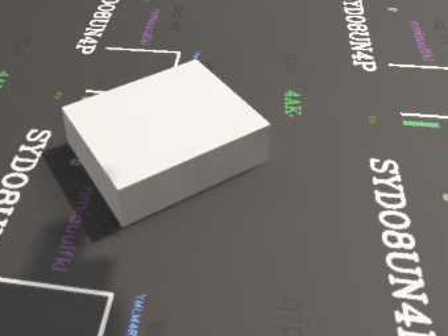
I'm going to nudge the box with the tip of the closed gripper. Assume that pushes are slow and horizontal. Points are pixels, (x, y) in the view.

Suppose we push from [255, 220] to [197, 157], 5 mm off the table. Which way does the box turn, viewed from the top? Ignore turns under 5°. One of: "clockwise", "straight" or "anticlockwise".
anticlockwise
